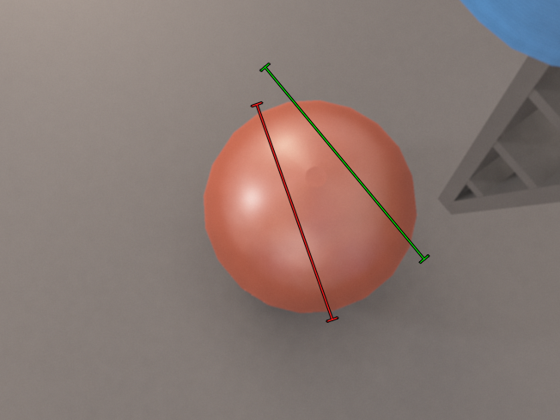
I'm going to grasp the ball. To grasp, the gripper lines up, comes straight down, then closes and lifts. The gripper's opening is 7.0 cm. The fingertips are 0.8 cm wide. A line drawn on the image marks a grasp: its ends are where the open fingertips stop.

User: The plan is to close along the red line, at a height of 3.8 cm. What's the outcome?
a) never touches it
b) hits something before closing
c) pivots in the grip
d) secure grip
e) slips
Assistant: d
